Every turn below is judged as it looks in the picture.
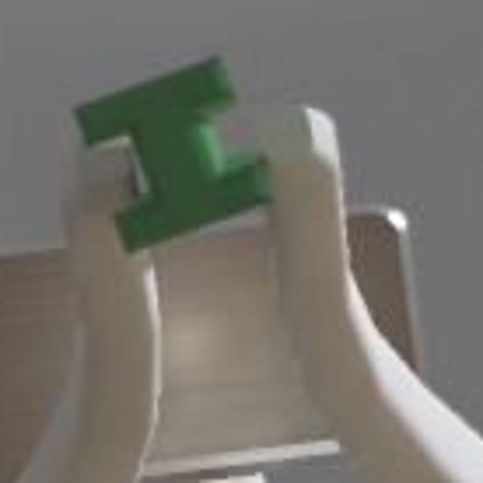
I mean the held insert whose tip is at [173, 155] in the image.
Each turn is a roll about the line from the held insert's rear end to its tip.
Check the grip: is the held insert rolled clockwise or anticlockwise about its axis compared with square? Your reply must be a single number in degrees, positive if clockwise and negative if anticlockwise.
-12.6
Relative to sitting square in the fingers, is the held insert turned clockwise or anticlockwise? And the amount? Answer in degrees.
12.6° anticlockwise
